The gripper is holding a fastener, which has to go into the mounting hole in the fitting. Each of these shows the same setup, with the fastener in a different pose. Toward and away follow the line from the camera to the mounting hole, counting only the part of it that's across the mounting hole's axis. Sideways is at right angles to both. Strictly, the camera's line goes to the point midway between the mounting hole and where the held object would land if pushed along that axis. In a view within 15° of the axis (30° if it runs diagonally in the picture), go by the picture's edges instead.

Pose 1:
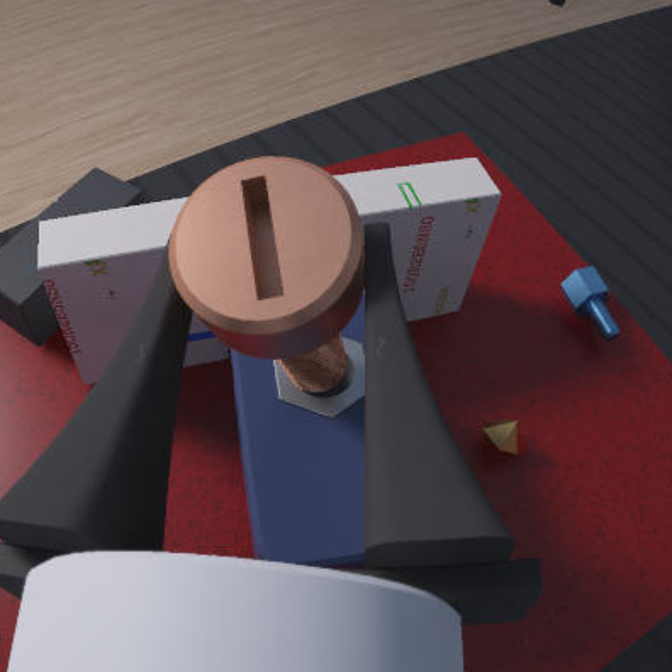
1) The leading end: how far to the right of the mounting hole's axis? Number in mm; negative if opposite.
-2.2

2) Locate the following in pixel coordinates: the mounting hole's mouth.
(322, 369)

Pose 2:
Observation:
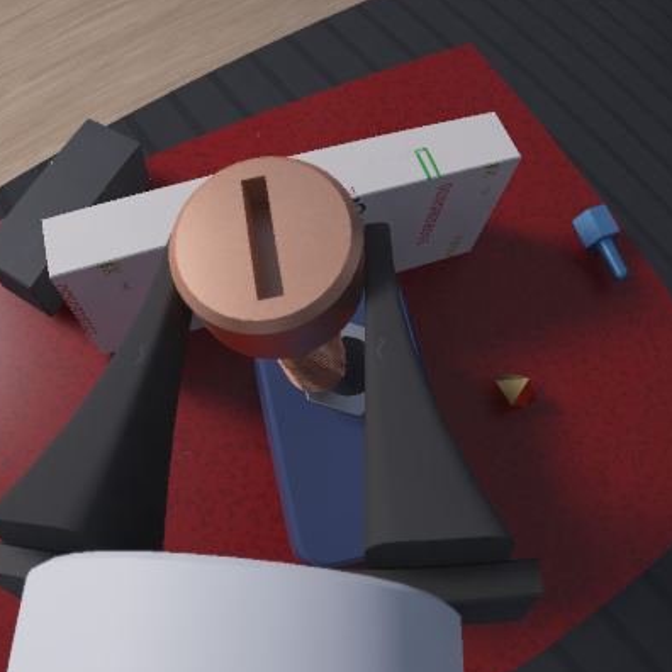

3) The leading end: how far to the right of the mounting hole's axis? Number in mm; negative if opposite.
-9.9

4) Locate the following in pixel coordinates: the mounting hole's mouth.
(347, 365)

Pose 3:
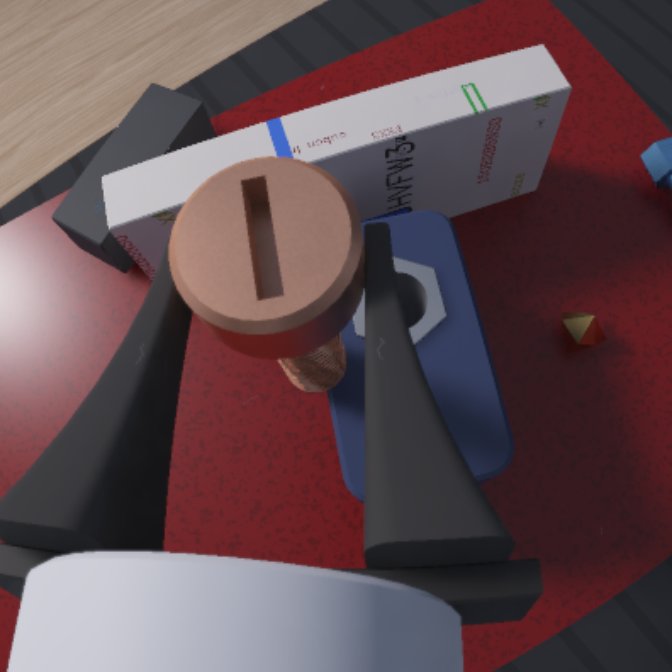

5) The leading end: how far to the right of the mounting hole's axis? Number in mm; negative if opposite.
-29.2

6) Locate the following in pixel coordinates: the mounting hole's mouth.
(396, 300)

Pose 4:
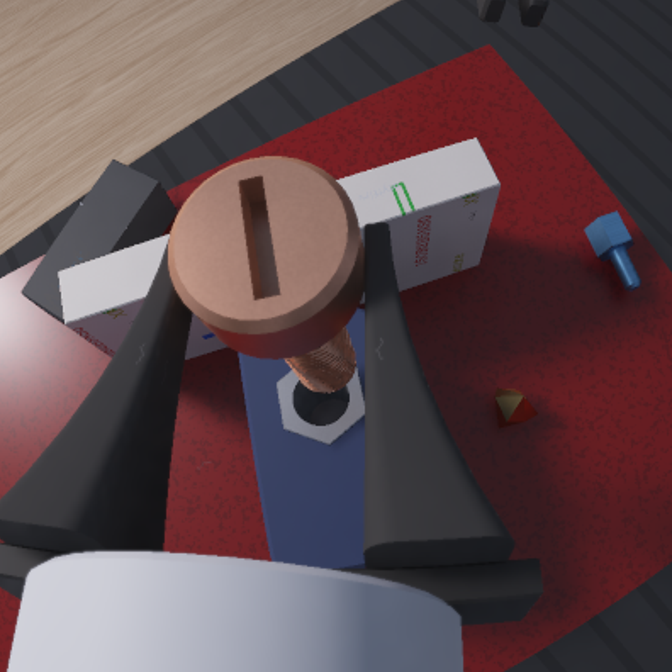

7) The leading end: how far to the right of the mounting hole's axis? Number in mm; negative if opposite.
5.0

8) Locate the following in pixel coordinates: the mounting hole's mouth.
(320, 397)

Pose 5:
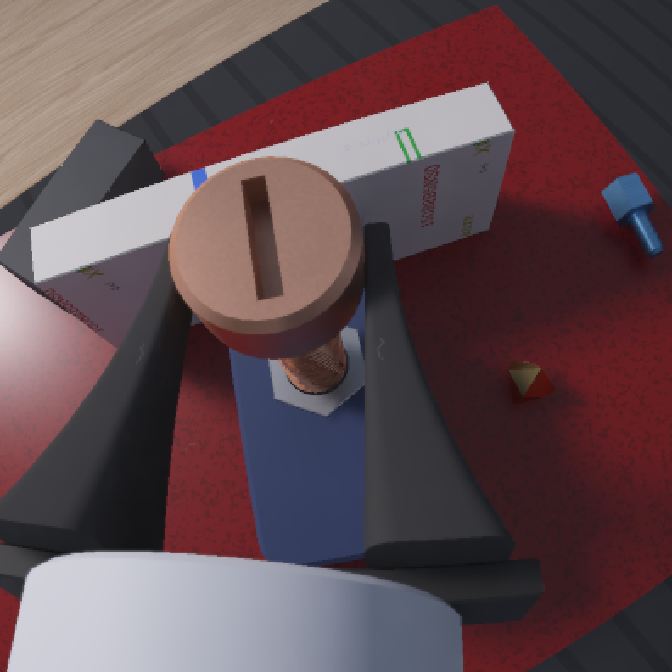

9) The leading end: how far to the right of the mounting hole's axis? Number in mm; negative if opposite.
0.0

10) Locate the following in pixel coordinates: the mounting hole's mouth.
(316, 363)

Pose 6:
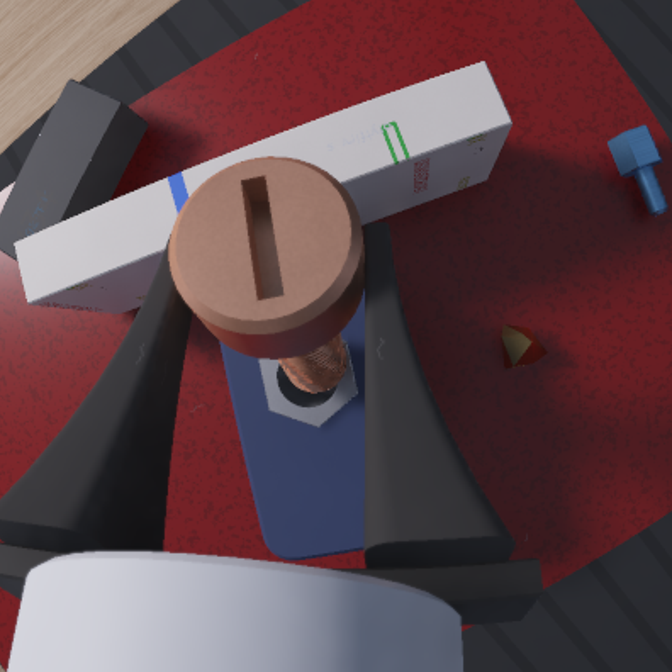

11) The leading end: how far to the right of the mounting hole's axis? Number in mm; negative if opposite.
4.1

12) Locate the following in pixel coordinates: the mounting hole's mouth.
(307, 376)

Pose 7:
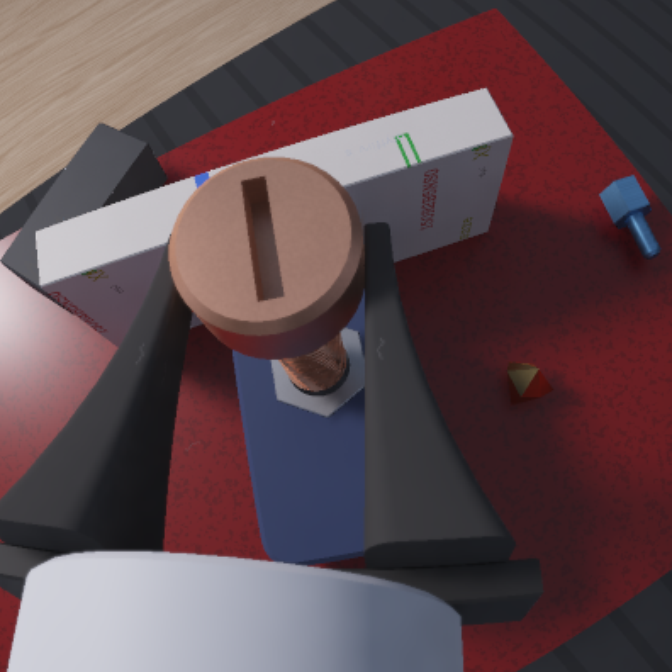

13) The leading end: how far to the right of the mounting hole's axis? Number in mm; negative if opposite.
-0.2

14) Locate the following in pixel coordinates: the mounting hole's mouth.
(318, 365)

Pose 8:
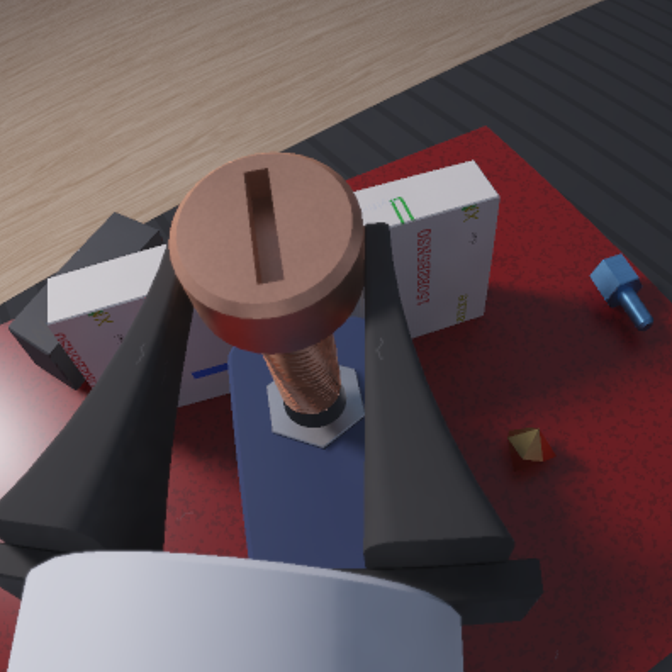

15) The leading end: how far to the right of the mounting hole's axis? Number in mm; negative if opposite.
-0.3

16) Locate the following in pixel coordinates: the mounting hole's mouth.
(314, 399)
